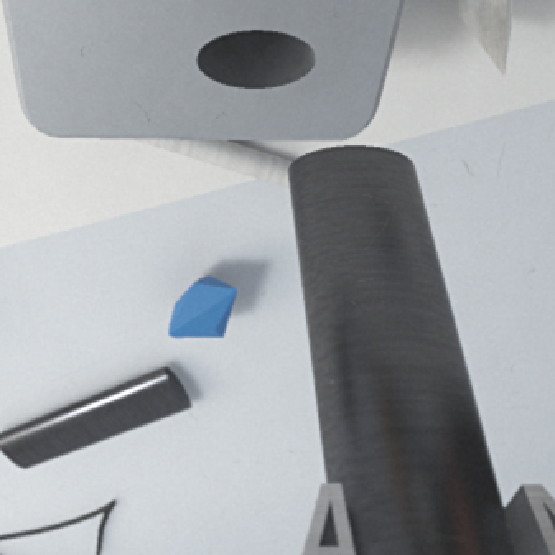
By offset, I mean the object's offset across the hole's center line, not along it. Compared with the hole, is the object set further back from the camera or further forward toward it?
Further back
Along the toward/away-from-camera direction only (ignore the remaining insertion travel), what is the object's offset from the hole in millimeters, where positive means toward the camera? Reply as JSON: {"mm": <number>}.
{"mm": -10.5}
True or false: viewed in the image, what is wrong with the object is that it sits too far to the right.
True
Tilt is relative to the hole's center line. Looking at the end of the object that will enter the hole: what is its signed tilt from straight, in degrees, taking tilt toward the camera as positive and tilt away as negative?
3°
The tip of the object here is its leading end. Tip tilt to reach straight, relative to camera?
3° away from the camera.
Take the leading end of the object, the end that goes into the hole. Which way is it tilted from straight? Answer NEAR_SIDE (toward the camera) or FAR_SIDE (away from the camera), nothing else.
NEAR_SIDE
